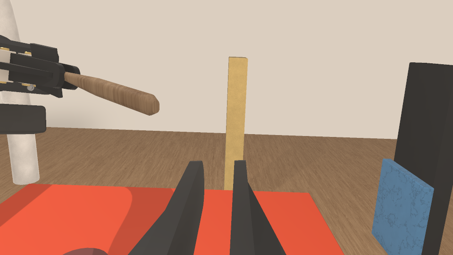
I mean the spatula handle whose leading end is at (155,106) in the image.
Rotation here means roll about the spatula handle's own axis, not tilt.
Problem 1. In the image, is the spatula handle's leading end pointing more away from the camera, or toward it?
Toward
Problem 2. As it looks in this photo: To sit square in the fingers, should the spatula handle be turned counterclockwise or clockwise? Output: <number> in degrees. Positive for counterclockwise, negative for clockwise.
-14
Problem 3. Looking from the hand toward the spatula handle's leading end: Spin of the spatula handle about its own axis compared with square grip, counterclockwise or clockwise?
Clockwise
